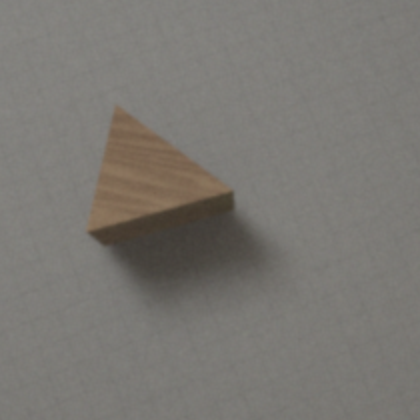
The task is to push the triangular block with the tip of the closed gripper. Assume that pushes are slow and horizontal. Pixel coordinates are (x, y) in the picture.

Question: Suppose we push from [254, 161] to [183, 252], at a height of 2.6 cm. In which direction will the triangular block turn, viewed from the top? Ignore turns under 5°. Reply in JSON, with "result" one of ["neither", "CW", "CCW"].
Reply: {"result": "CW"}
